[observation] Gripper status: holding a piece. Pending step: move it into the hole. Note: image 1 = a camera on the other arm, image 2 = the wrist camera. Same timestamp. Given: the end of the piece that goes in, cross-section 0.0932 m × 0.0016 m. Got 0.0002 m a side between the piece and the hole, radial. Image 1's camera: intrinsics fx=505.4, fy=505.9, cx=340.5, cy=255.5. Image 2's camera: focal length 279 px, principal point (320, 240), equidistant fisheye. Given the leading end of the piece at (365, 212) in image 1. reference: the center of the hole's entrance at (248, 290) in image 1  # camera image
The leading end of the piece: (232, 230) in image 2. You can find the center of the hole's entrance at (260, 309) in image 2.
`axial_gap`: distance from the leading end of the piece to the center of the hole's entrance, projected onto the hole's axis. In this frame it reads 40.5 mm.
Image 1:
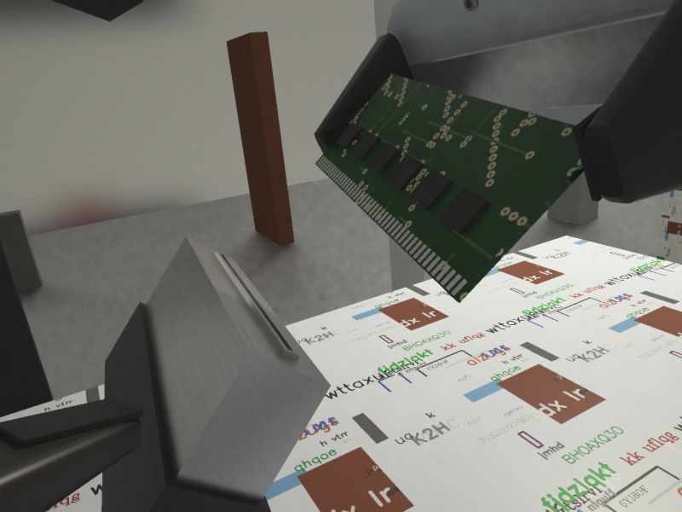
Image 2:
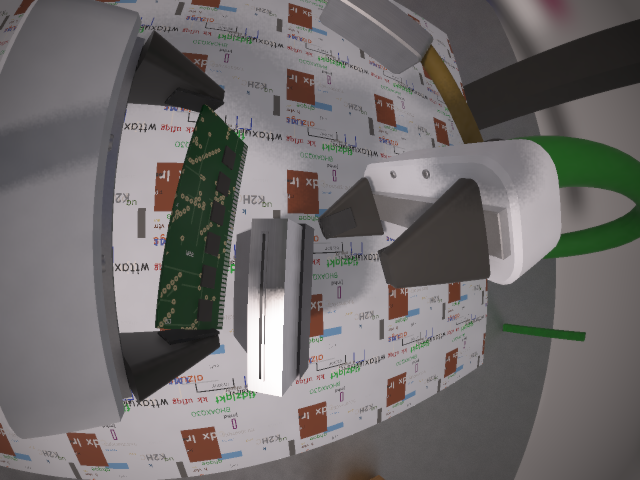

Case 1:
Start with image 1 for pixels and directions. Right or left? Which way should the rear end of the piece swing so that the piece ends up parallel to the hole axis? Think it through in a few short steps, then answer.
Leading end at (365, 212)
30 mm back along its center line: (444, 123)
If it were straight, that would be at (425, 113)
The difference has a component of 20.7 px right
At about 3.88 px/mm, that's 20.7 / 3.88 = 5.3 mm
Its rear end leans asin(5.3 / 30) = 10° that way, so its leading end points left
=> left
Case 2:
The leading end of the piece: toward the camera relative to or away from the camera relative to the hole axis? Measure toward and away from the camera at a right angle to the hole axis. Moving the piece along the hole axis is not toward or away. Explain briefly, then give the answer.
Image 1: leading end at (365, 212), hole at (248, 290)
Image 2: leading end at (232, 230), hole at (260, 309)
Let g be the gap along the axis, d the offset away from image 1's camera, and s the offset to the right in image 1
s ≈ 18.1 mm
In image 1 it looks 32.5 mm out along the axis: 0.98 g + 0.18 d - 0.01 s = 32.5
In image 2 it looks -39.7 mm across the axis (down is positive): 0.66 d - 0.75 s = -39.7
Solving: g = 40.6 mm, d = -39.6 mm
=> toward
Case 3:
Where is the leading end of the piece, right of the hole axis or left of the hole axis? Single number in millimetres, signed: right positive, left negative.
18.1
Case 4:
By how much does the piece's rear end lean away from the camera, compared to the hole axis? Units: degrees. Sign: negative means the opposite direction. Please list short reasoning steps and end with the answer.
If it were straight, the piece would be seen about 94° from end-on
It's seen about 88° from end-on
Its rear end leans 94 - 88 = 6° toward the camera, so its leading end points away from the camera
=> -6
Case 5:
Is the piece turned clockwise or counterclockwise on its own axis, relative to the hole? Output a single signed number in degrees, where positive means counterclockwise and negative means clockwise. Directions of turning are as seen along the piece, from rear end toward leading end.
2
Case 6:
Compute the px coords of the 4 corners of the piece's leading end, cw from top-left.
(316, 165), (320, 168), (452, 297), (447, 293)
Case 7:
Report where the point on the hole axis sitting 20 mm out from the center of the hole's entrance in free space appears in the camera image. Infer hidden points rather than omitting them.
(278, 240)
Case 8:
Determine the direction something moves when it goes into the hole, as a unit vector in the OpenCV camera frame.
[-0.51, 0.86, 0.03]
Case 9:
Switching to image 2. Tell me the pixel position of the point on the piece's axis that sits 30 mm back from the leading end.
(190, 208)
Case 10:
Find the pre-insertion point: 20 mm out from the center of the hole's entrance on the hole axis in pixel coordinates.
(246, 314)
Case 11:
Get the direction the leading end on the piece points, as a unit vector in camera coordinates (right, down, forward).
[0.30, 0.26, 0.92]
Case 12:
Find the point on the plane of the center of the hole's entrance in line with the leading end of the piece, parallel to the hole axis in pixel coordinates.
(264, 238)
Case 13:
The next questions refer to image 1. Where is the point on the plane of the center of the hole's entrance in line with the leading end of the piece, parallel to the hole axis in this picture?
(286, 345)
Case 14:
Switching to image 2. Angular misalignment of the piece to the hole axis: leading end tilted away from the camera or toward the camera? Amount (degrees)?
toward, 6°
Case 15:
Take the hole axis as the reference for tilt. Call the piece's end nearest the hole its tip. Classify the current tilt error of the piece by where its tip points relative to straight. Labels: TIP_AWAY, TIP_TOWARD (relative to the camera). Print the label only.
TIP_TOWARD
